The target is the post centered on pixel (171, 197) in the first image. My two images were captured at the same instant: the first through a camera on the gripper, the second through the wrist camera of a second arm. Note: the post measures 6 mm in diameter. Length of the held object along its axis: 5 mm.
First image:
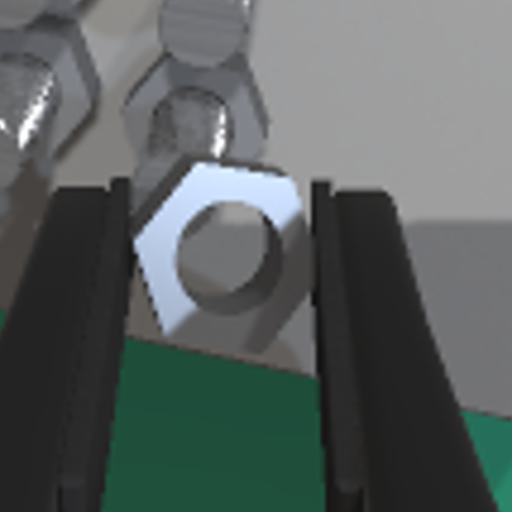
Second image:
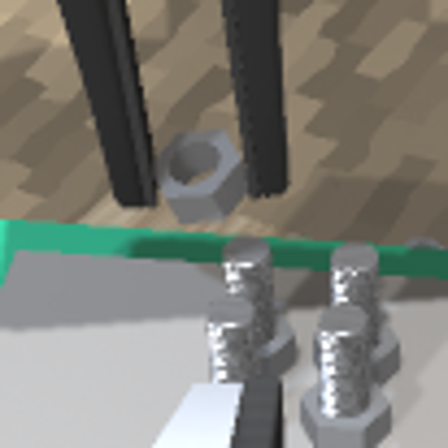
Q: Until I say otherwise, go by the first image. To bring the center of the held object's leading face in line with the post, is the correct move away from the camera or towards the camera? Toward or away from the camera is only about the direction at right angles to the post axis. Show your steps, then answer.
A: The first image: leading end at x=215, y=239, post at x=171, y=197
The second image: leading end at x=209, y=191, post at x=246, y=249
Let g be the gap along the axis, d the offset away from the first image's camera, and s the offset to the right in the first image
s ≈ 3.3 mm
In the first image it looks 1.5 mm out along the axis: 0.4 g + 0.92 d - 0.03 s = 1.5
In the second image it looks 6.9 mm out along the axis: 0.79 g + 0.59 d + 0.17 s = 6.9
Solving: g = 10.0 mm, d = -2.6 mm
=> Away
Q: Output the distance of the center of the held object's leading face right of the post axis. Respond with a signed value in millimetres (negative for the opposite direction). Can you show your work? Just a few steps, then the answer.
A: Leading end at x=215, y=239, post at x=171, y=197
Gap along the axis ≈ 9.9 mm
Pushed straight on, it lands at x=229, y=175
Its miss has a component of 50.2 px right
Scale that way ≈ 15.22 px/mm
Offset = 50.2 / 15.22 = 3.3 mm
=> 3.3
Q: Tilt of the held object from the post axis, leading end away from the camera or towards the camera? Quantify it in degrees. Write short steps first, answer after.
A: Leading end at x=215, y=239
10 mm back along its center line: x=245, y=277
If it were straight, that would be at x=197, y=319
The difference has a component of 49.5 px towards the camera
At about 18.06 px/mm, that's 49.5 / 18.06 = 2.7 mm
Its tail end leans asin(2.7 / 10) = 16° that way, so its leading end points away from the camera
=> Away, 16°
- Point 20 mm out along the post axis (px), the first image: x=126, y=347
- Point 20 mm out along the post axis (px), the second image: x=236, y=108
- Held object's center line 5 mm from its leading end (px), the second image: x=194, y=163
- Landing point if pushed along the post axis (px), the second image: x=214, y=258
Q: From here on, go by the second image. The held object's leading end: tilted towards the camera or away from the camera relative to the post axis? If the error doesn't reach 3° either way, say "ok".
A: Away
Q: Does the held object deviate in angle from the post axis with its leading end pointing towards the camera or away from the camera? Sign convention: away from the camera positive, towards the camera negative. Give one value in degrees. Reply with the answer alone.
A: 12
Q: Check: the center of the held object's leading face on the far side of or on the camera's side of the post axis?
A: Camera's side
